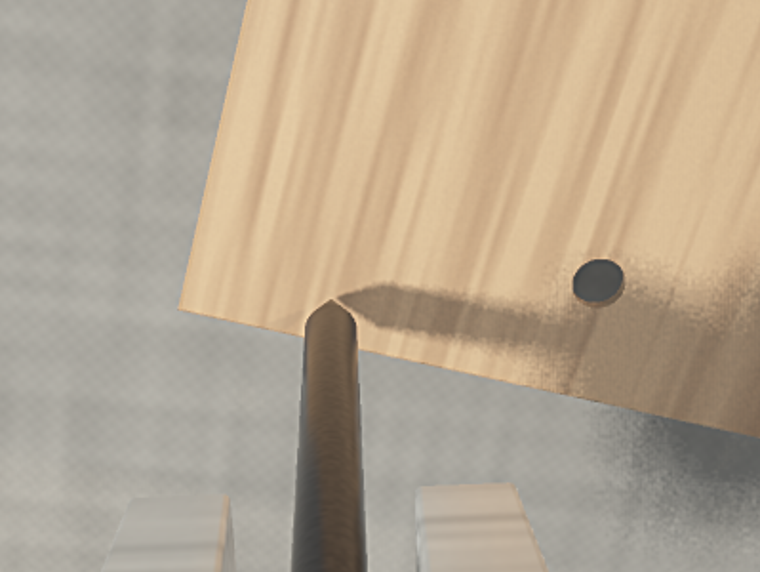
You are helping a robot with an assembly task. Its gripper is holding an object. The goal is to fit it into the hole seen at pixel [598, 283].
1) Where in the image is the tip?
(331, 302)
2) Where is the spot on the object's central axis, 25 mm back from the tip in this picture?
(330, 398)
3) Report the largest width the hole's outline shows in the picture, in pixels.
54
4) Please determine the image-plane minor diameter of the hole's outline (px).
48
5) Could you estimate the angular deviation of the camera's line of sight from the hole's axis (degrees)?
27
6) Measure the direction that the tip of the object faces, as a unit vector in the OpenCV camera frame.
[-0.03, -0.30, 0.95]
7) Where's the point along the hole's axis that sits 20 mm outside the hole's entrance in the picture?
(637, 368)
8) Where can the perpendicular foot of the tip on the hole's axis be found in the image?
(602, 290)
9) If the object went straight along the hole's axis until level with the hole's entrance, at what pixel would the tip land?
(331, 295)
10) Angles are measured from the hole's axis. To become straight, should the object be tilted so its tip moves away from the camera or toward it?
It should be tilted so its tip moves toward the camera.
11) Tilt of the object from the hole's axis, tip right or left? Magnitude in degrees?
1 deg left
